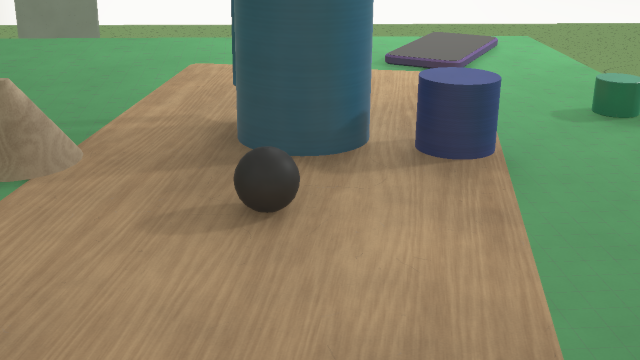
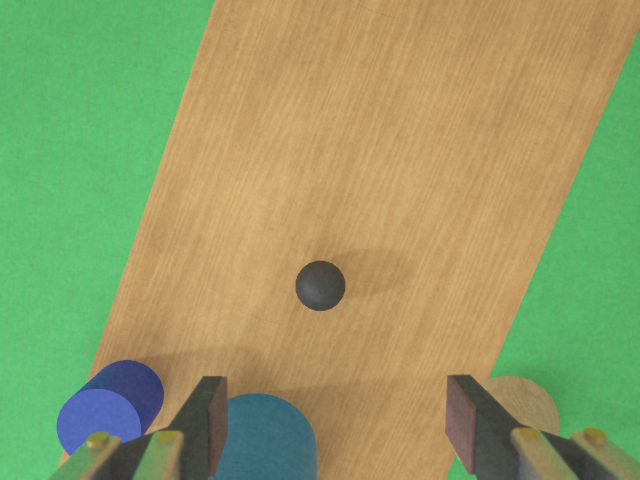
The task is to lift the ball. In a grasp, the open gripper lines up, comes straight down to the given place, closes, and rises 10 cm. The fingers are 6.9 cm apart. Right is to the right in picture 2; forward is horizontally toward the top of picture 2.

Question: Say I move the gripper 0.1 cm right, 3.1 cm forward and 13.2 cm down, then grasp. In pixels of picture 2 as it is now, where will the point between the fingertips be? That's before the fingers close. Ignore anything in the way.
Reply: (325, 250)

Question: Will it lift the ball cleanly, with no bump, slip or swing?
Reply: No
